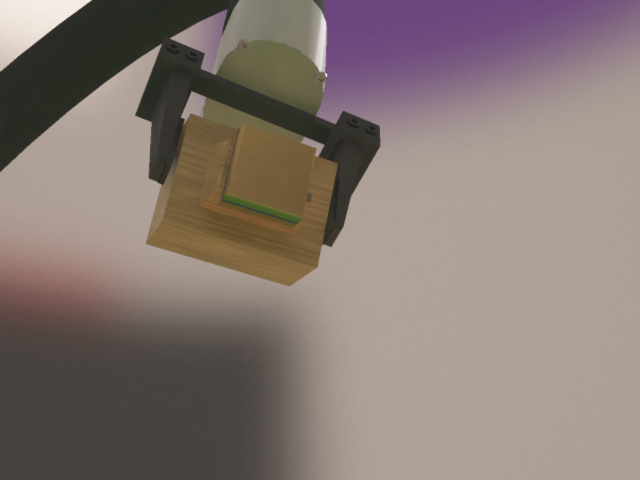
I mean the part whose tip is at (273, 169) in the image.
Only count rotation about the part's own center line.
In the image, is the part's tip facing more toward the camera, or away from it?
Toward

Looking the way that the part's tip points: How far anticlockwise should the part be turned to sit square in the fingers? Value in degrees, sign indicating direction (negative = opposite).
+4

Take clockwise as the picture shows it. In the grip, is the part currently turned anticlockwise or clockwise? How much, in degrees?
Anticlockwise, 4 degrees
